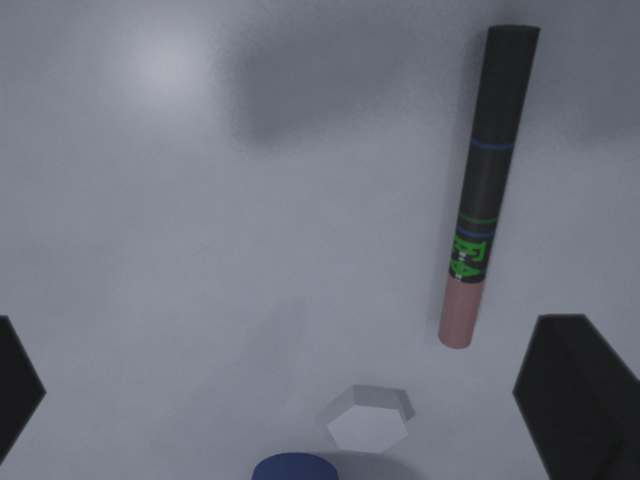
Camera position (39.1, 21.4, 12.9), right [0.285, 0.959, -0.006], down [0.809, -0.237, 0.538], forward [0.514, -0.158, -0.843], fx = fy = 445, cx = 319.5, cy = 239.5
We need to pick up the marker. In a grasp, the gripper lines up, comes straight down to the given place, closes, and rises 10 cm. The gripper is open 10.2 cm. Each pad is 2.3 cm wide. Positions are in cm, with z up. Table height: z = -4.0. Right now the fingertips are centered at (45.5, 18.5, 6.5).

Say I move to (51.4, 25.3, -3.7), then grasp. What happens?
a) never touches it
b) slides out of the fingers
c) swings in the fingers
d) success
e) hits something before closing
d
